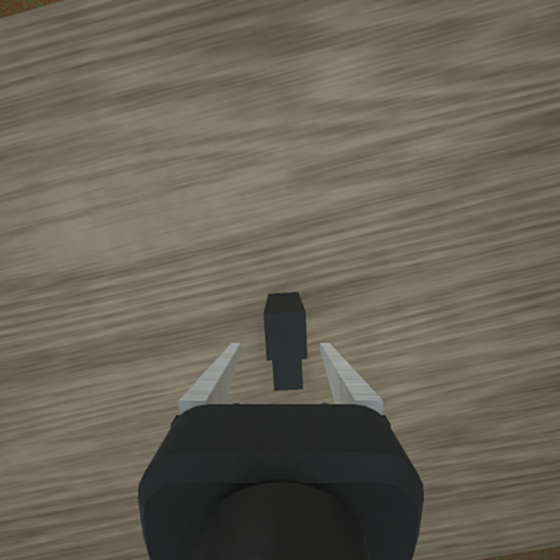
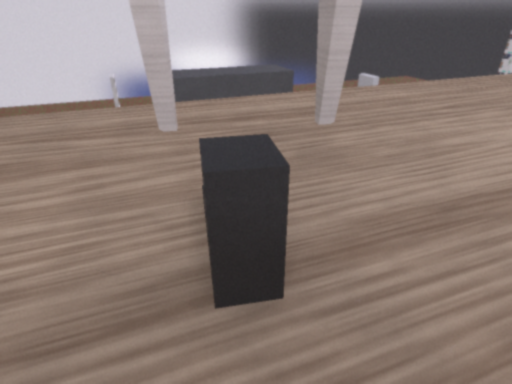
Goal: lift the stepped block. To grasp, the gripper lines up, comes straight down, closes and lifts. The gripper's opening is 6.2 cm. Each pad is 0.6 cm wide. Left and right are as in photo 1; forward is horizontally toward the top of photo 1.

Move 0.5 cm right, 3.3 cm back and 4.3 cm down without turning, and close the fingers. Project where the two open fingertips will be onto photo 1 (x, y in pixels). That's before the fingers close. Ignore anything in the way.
(254, 355) and (316, 355)

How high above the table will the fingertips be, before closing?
4.0 cm

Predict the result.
The fingers miss it, and close on air.

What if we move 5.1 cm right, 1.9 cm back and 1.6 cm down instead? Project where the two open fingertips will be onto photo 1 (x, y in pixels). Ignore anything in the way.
(303, 358) and (374, 358)

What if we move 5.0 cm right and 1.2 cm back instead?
(304, 359) and (382, 359)

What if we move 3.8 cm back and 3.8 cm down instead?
(249, 363) and (311, 363)

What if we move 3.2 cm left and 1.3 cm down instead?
(205, 338) and (278, 338)
